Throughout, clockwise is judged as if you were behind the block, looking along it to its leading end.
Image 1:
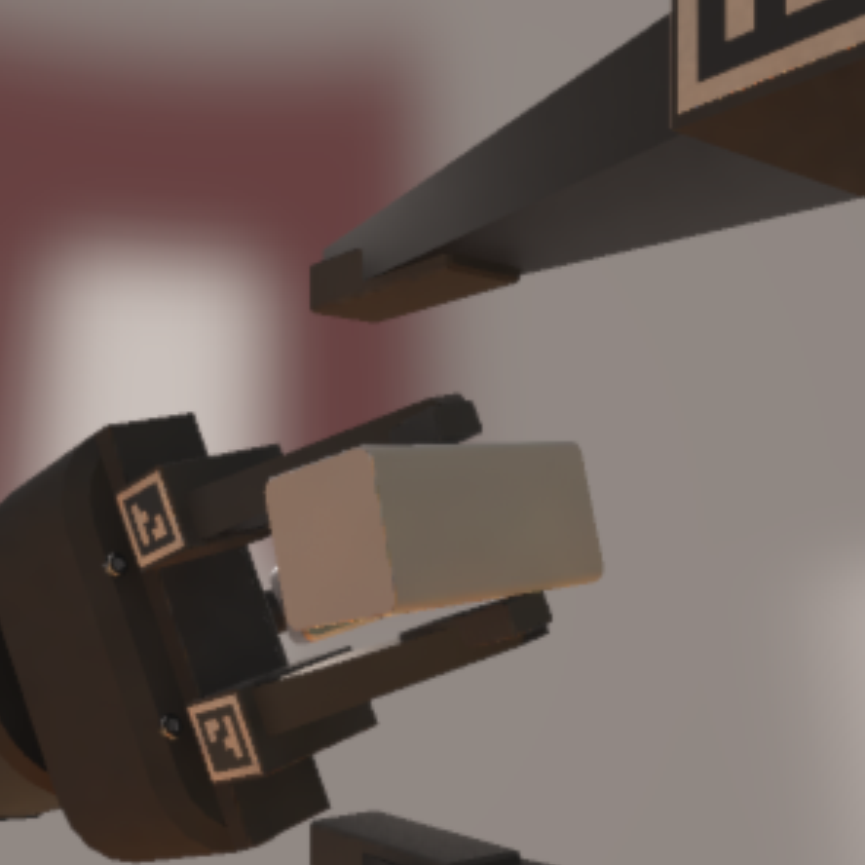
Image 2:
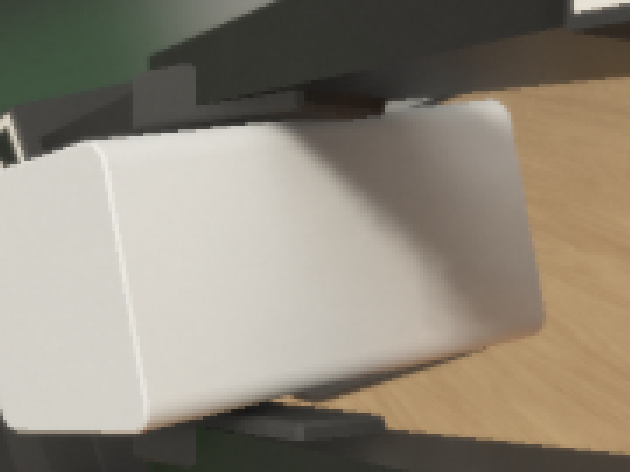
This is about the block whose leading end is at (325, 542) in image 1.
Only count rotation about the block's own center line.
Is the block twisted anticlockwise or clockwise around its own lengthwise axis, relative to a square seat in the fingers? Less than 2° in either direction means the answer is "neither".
Anticlockwise
